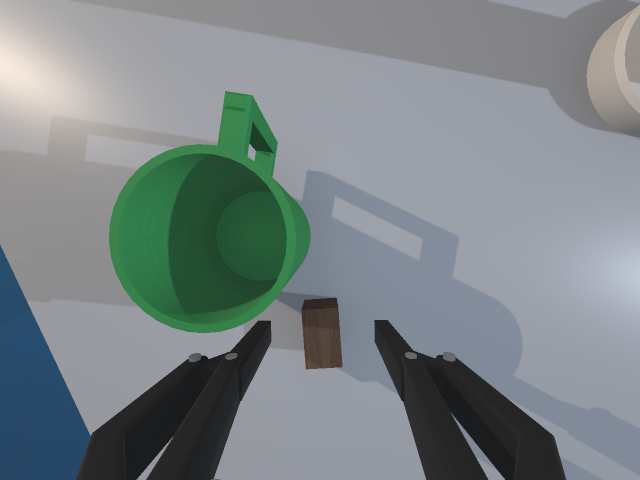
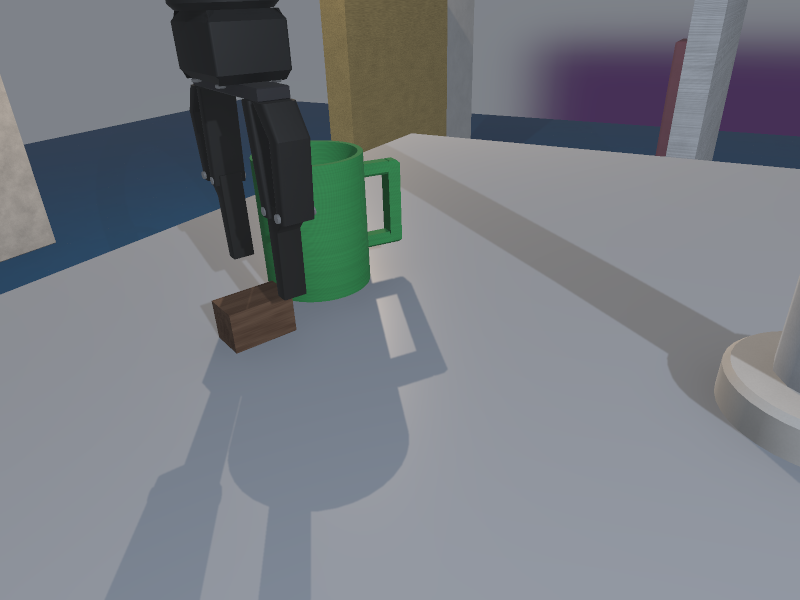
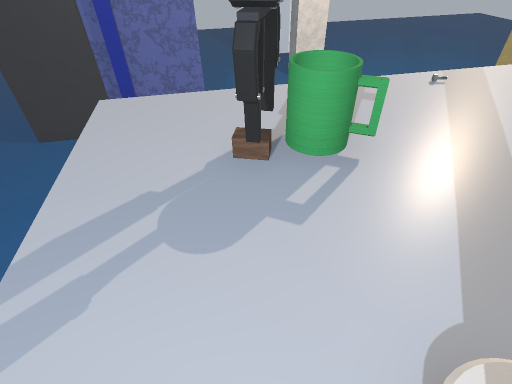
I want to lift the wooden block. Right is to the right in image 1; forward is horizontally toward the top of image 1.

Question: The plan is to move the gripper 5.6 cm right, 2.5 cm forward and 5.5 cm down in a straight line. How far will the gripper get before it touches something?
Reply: About 2.5 cm
